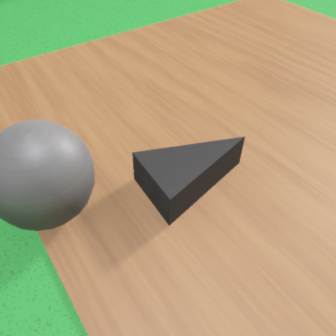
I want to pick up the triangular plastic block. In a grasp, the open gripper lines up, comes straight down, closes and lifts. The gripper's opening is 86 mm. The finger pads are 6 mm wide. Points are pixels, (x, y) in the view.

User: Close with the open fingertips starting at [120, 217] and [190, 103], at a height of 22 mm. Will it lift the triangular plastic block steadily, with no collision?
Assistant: No
